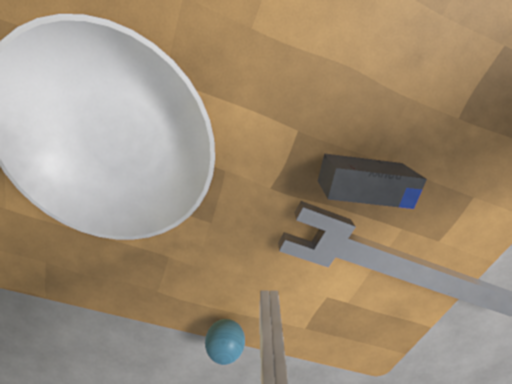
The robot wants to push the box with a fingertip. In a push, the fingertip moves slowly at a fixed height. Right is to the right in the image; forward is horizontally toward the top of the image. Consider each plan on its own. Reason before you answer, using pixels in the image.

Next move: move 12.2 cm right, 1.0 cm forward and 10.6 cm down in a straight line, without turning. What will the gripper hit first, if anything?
Path of the gripper's tip: (268, 301) to (405, 192)
Height above the table: 11.2 cm to 0.6 cm
After 11.9 cm, a finger hits the box at (383, 203).
Answer: The box

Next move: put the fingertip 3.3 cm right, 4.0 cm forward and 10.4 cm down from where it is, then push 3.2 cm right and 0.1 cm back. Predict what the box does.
Center of mass: (367, 180)
Path: (303, 159) to (343, 160)
Looking along the push, its line passes 1.3 cm left of the center of mass.
Pushing on the left turns it clockwise.
Answer: It slides, and turns clockwise by about 5° (seen from above).

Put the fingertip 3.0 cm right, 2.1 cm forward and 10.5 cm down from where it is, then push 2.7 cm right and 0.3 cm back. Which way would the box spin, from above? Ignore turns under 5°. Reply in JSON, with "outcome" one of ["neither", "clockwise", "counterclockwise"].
Center of mass: (367, 180)
Path: (299, 180) to (331, 184)
Looking along the push, its line passes 1.1 cm right of the center of mass.
Pushing on the right turns it counterclockwise.
Answer: {"outcome": "counterclockwise"}

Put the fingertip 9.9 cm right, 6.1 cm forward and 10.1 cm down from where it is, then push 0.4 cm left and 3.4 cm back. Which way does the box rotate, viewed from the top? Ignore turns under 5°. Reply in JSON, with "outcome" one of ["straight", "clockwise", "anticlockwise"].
Center of mass: (367, 180)
Path: (394, 133) to (380, 175)
Looking along the push, its line passes 1.2 cm left of the center of mass.
Pushing on the left turns it clockwise.
Answer: {"outcome": "clockwise"}

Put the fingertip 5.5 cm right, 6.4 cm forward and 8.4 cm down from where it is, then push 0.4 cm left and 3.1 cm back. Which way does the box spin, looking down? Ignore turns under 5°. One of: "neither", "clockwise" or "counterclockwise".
Center of mass: (367, 180)
Path: (345, 134) to (333, 176)
Looking along the push, its line passes 3.1 cm right of the center of mass.
Pushing on the right turns it counterclockwise.
Answer: counterclockwise

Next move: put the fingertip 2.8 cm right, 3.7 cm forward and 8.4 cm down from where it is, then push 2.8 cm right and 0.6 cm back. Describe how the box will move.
Center of mass: (367, 180)
Path: (302, 171) to (339, 179)
The line of the push goes through the center of mass.
That leaves almost no lever to turn it.
Answer: It slides along with almost no turn.

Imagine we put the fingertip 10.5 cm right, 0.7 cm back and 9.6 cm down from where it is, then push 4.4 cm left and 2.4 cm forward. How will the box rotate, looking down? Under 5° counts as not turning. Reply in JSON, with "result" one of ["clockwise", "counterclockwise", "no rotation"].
Center of mass: (367, 180)
Path: (387, 214) to (339, 189)
Looking along the push, its line passes 1.7 cm left of the center of mass.
Pushing on the left turns it clockwise.
Answer: {"result": "clockwise"}
